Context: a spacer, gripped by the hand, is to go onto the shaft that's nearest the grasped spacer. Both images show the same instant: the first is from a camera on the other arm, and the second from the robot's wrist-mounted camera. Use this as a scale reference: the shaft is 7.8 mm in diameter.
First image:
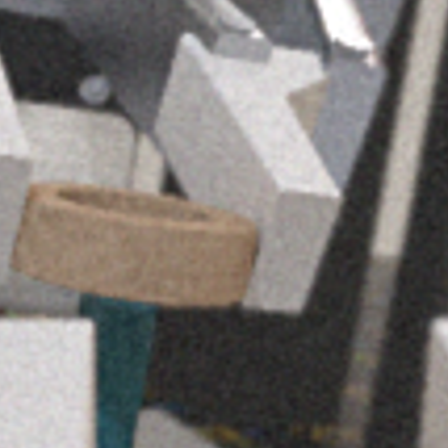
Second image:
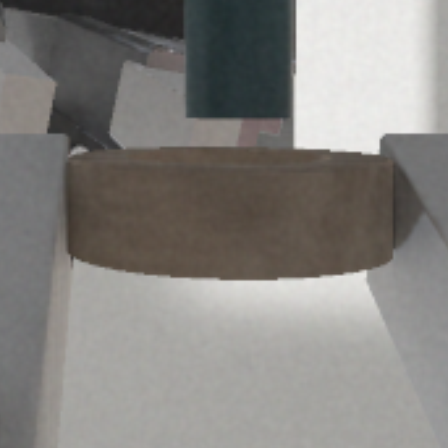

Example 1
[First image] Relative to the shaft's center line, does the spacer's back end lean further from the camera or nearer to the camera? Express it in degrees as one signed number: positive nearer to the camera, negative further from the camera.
0

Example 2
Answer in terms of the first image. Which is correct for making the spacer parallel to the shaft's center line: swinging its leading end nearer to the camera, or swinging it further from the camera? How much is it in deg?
0°

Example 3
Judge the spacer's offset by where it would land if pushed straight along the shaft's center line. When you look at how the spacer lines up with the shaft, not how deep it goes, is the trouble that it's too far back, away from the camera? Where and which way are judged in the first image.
No

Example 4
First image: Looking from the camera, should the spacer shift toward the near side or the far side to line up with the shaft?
Far side
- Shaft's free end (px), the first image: [118, 301]
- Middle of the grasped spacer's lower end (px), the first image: [123, 275]
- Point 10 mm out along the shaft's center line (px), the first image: [134, 202]
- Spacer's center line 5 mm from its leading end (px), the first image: [131, 225]
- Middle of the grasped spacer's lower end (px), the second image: [227, 156]
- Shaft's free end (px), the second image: [238, 117]
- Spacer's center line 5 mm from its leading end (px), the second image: [227, 222]
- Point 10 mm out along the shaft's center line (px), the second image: [238, 253]
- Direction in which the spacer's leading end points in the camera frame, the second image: [0.00, -1.00, -0.01]
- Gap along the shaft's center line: 3 mm
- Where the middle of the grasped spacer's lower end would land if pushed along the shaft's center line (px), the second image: [227, 116]
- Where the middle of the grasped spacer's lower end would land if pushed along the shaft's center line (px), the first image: [118, 305]
